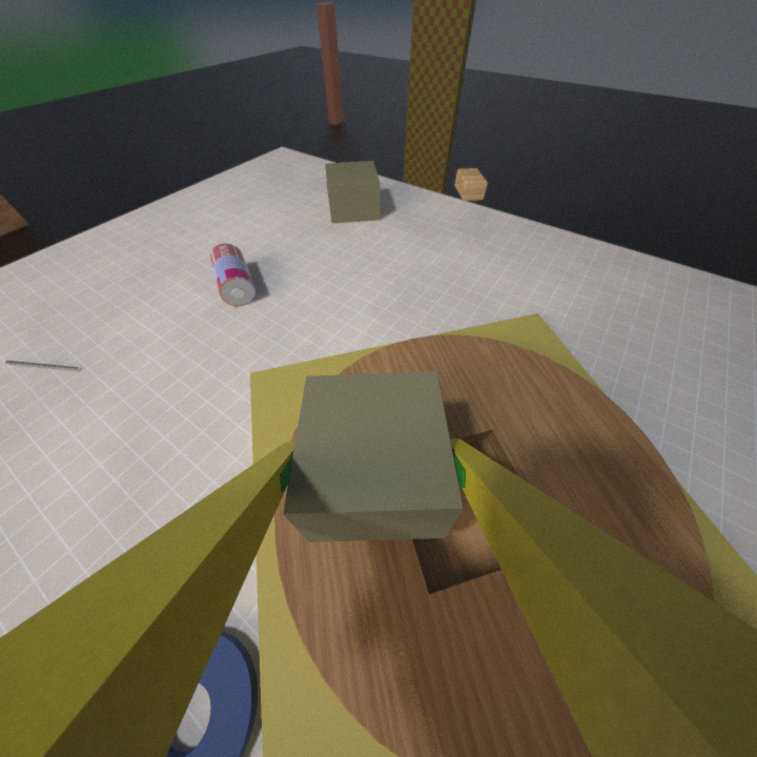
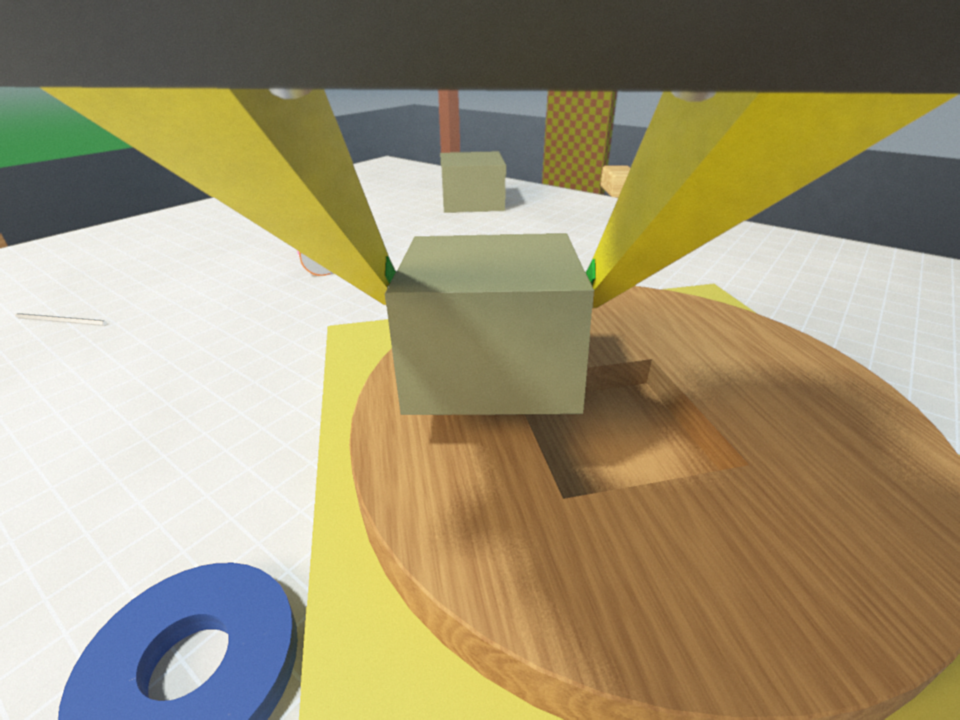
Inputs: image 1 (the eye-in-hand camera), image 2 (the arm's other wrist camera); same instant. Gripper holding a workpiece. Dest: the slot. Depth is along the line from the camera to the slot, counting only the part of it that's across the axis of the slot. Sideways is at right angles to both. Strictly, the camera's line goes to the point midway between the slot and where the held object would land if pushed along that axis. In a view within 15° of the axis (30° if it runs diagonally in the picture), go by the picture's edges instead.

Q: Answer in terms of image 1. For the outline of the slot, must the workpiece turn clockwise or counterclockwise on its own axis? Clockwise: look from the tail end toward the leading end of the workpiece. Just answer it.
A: Counterclockwise
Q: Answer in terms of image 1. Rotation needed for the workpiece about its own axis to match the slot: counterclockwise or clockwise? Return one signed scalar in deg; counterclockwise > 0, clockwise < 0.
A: 14
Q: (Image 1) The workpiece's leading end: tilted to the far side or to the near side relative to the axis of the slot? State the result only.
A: Near side
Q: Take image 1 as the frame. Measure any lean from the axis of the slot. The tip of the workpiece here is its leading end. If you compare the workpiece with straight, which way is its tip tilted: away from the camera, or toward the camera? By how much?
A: Toward the camera, 3 degrees
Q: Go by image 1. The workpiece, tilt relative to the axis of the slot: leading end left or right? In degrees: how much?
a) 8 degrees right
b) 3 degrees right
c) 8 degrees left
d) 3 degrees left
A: b
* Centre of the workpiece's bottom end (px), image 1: (375, 474)
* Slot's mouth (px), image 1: (465, 500)
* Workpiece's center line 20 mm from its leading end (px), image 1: (374, 453)
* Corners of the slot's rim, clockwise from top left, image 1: (387, 457), (492, 429), (557, 550), (429, 594)
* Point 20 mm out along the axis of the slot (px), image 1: (477, 487)
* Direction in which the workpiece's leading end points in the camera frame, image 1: [0.03, 0.64, 0.77]
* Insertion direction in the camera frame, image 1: [0.00, 0.58, 0.82]
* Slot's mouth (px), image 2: (615, 416)
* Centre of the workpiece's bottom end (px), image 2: (491, 368)
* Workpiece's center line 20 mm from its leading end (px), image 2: (490, 311)
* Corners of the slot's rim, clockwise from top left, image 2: (508, 378), (652, 358), (749, 465), (562, 499)
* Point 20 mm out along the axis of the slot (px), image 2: (624, 365)
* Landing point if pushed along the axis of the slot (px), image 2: (491, 399)
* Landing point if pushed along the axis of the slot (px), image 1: (376, 482)
